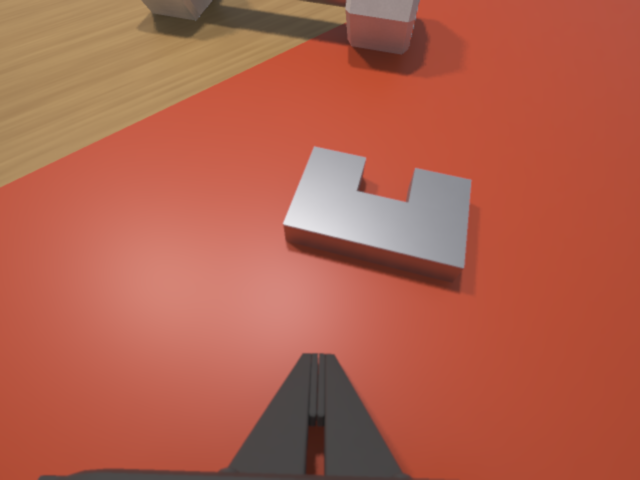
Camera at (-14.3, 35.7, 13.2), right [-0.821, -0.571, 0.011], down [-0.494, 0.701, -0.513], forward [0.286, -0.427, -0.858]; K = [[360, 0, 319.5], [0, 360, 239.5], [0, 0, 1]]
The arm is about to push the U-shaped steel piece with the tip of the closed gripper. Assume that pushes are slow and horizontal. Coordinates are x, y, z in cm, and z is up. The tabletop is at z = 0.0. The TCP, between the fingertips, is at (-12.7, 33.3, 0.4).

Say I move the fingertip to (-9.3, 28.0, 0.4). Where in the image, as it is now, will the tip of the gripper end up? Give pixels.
(324, 209)

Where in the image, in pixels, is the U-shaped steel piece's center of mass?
(377, 213)

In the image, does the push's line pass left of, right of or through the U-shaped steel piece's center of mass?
Left of it

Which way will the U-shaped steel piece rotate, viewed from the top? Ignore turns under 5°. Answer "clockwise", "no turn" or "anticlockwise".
clockwise

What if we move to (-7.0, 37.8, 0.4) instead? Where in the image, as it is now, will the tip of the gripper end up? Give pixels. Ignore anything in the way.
(102, 372)
